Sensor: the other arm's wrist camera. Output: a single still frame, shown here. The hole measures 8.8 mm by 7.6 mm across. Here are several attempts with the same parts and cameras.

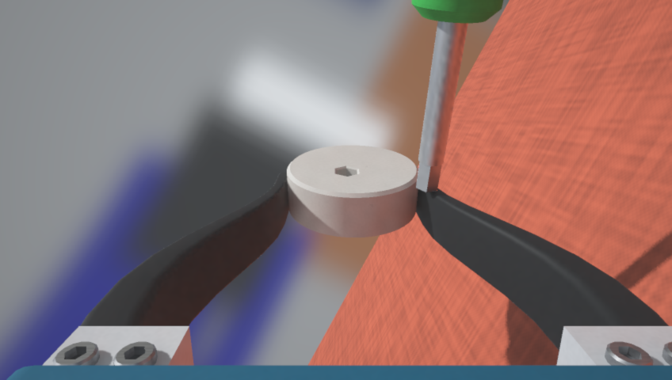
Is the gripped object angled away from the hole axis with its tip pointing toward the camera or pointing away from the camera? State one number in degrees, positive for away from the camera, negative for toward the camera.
6

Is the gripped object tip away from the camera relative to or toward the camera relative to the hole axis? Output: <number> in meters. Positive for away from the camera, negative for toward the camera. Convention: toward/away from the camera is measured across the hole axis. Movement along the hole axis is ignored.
-0.012

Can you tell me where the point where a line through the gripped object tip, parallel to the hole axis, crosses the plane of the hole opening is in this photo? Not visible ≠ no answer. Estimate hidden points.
[426, 188]

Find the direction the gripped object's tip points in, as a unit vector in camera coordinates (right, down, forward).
[-0.03, 0.86, 0.51]

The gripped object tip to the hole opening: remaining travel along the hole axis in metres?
0.000 m

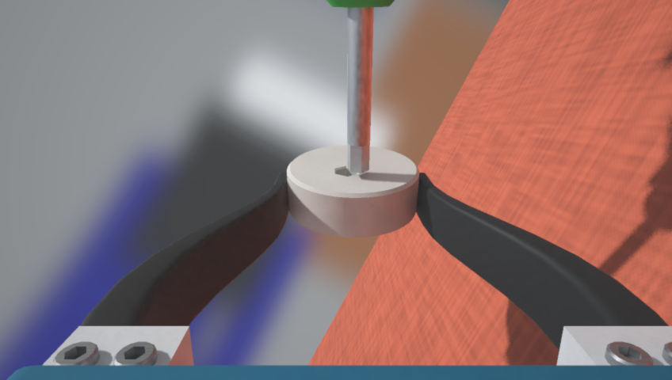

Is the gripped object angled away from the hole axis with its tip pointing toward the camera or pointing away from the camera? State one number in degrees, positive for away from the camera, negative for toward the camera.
0

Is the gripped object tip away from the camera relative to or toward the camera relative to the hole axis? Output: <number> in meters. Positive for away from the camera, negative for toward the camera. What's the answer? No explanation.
-0.004

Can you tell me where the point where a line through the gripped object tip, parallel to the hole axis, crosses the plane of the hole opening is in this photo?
[358, 175]

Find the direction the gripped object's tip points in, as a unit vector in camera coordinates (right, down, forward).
[0.01, 0.91, 0.41]

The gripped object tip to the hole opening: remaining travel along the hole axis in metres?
0.002 m

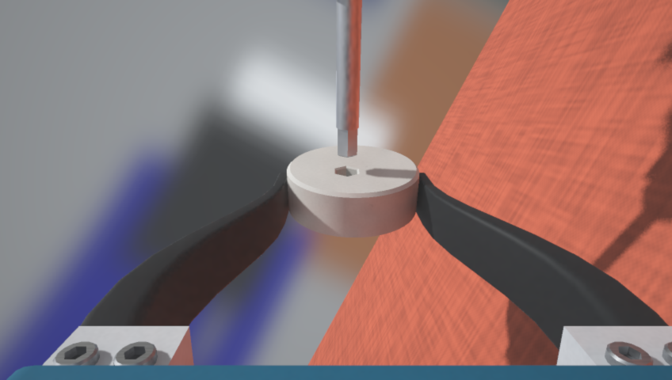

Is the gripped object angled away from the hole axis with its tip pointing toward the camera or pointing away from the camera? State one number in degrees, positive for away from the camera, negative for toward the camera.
0

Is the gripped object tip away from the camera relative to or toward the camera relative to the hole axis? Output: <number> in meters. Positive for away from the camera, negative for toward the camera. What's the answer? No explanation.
0.000

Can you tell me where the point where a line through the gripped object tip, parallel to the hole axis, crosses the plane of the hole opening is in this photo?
[346, 171]

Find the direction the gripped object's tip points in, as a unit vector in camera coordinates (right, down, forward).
[0.00, 0.91, 0.41]

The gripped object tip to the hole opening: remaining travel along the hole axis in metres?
0.006 m

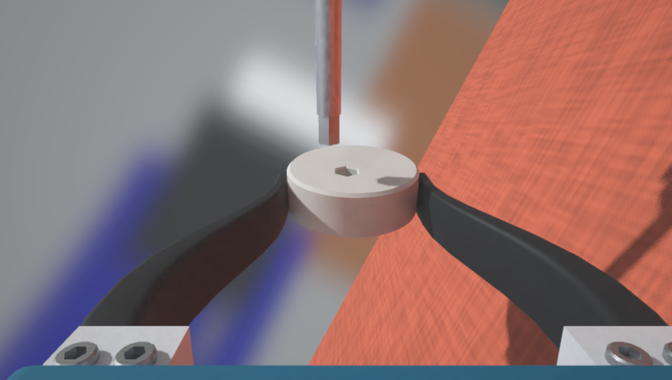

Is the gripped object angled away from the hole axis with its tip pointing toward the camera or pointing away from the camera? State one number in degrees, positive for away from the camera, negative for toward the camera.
0

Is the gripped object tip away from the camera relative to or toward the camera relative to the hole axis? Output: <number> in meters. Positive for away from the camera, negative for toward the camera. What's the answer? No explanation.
-0.006

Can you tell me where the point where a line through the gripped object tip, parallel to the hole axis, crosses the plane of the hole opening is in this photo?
[329, 177]

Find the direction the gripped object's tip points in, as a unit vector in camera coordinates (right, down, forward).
[0.00, 0.91, 0.41]

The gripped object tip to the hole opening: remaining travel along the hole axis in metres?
0.013 m

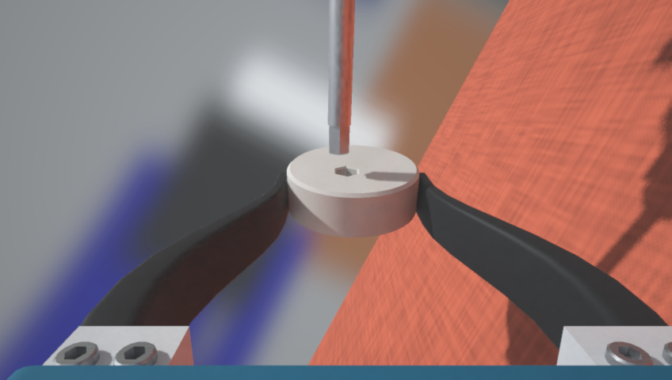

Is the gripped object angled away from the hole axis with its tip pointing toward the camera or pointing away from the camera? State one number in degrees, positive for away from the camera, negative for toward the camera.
-3

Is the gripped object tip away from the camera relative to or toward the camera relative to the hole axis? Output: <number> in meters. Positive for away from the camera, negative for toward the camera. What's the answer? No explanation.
-0.003

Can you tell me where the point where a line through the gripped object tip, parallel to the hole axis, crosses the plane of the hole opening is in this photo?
[338, 174]

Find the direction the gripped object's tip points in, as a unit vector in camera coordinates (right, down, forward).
[-0.02, 0.93, 0.36]

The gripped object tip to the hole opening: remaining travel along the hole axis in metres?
0.008 m

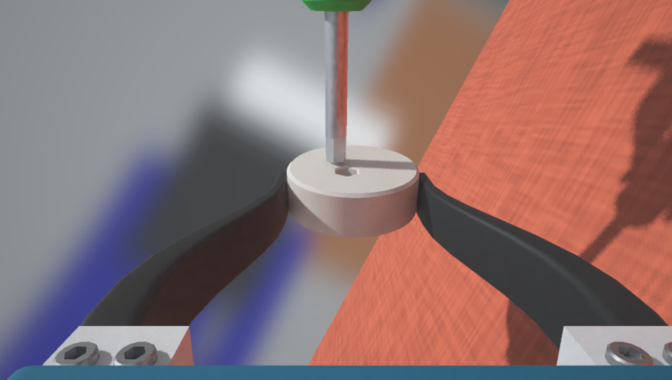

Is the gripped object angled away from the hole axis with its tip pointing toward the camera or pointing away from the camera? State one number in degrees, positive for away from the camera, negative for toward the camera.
0

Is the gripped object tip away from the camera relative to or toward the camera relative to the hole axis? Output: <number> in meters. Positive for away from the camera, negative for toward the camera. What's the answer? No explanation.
0.008

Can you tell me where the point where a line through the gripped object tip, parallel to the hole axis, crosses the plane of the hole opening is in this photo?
[335, 162]

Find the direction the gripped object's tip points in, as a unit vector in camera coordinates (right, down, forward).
[0.00, 0.91, 0.41]

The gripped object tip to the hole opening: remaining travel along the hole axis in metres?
0.001 m
